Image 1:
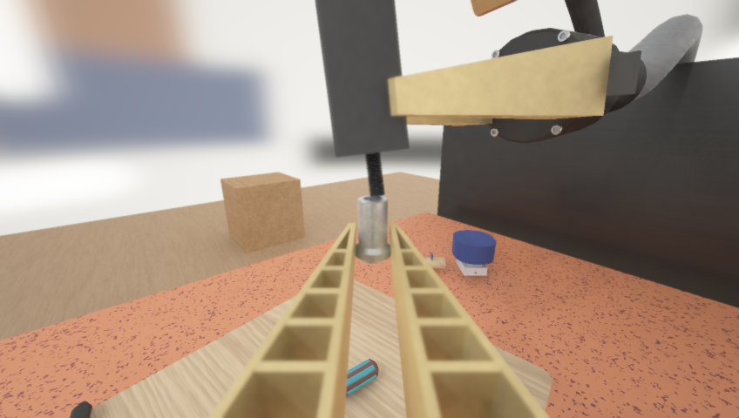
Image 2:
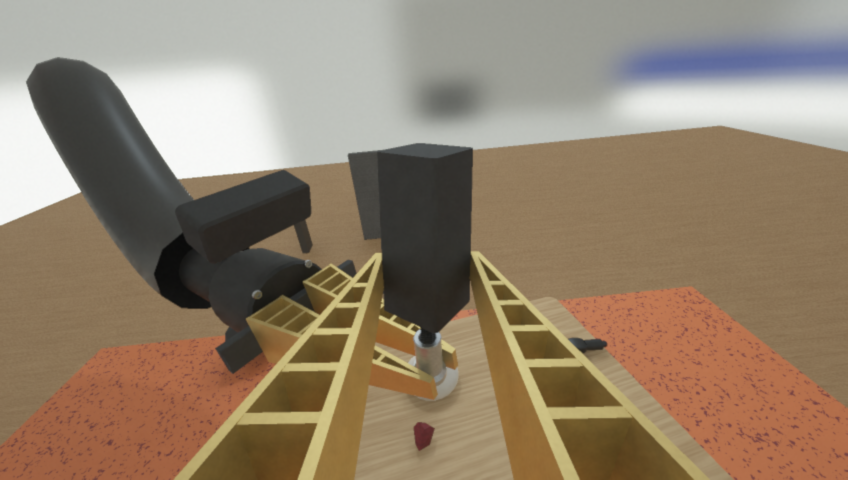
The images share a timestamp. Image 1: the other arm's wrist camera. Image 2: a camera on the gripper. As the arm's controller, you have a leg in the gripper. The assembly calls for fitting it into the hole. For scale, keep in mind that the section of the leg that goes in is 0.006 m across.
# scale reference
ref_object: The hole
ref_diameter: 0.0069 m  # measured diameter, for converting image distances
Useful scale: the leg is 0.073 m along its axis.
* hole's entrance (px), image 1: (372, 198)
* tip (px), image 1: (377, 195)
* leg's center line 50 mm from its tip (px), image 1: (360, 46)
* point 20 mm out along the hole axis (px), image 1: (372, 143)
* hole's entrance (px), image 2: (427, 337)
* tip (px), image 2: (427, 339)
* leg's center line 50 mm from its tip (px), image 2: (426, 221)
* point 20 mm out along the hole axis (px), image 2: (424, 299)
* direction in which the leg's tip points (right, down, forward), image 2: [0.01, 0.91, 0.41]
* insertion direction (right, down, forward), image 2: [0.06, 0.86, 0.51]
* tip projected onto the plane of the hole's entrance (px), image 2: (428, 341)
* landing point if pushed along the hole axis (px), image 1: (377, 197)
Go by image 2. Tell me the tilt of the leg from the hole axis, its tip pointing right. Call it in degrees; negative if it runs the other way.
-3
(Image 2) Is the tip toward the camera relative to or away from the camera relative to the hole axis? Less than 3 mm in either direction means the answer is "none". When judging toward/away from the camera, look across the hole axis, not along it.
none
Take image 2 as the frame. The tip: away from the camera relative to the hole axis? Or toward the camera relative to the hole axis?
toward
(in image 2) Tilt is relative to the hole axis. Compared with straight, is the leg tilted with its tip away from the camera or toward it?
It's tilted with its tip toward the camera.
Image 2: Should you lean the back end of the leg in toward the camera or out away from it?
toward
